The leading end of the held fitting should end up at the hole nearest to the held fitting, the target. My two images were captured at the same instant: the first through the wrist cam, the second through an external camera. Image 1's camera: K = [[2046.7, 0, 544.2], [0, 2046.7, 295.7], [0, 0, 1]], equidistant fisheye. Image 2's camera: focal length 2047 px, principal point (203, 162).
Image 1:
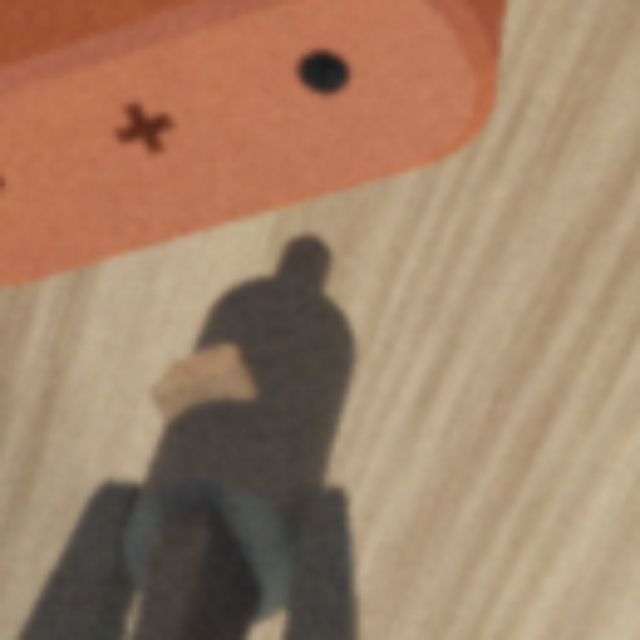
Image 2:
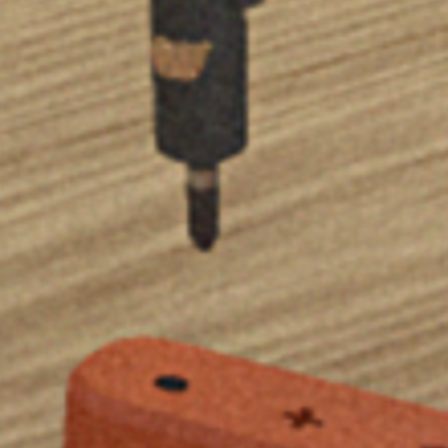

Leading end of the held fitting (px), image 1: (311, 244)
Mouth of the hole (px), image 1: (323, 72)
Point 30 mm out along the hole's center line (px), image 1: (263, 327)
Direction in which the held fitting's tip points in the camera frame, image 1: [0.05, -0.50, 0.87]
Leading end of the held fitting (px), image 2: (204, 248)
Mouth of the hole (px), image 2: (171, 383)
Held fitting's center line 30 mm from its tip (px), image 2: (197, 11)
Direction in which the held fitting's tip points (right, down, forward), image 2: [0.02, 0.87, 0.50]
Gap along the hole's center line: 15.5 mm
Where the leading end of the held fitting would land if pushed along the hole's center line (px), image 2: (192, 369)
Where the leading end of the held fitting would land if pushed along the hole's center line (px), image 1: (338, 120)
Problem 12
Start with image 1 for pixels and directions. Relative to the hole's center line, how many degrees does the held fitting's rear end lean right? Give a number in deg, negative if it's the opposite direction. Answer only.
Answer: -3
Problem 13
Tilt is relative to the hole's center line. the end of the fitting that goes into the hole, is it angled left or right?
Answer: right
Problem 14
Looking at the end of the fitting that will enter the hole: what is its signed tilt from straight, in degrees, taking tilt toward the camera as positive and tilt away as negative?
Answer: -10°
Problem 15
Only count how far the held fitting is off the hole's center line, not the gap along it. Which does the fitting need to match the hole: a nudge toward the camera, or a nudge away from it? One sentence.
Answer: It needs a nudge toward the camera.
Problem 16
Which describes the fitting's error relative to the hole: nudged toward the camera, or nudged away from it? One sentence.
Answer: It's nudged away from the camera.
